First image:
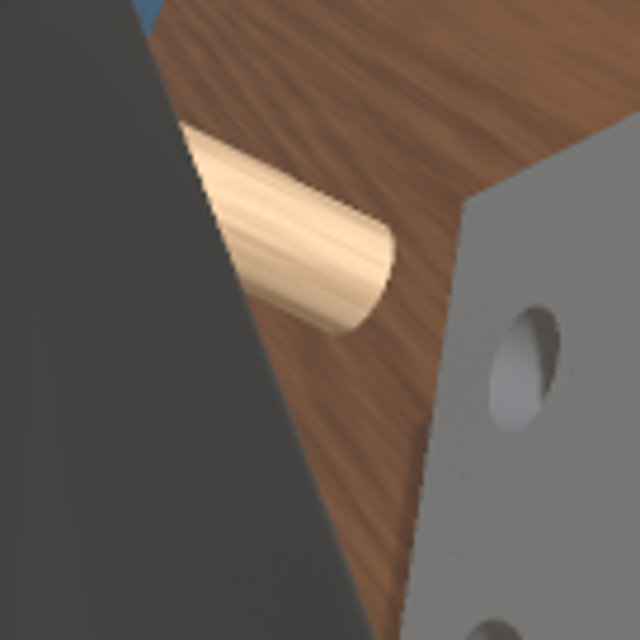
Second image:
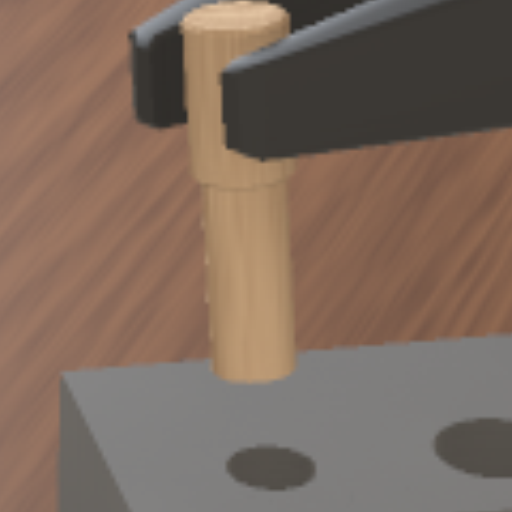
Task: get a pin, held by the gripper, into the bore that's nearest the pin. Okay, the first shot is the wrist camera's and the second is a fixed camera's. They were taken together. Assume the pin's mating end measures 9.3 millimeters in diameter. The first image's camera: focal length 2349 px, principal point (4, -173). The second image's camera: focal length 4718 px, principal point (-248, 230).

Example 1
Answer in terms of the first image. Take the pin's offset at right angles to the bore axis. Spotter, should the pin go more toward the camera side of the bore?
Yes
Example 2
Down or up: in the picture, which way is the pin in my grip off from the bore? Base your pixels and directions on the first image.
up
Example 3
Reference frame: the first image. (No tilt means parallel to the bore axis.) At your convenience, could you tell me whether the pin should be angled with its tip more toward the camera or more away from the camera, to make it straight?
Toward
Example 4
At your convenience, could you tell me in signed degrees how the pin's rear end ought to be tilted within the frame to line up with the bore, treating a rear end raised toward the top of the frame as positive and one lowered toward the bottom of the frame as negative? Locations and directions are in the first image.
-6°
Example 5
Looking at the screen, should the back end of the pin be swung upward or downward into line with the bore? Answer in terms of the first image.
downward
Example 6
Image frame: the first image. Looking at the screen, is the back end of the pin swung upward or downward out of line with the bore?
upward
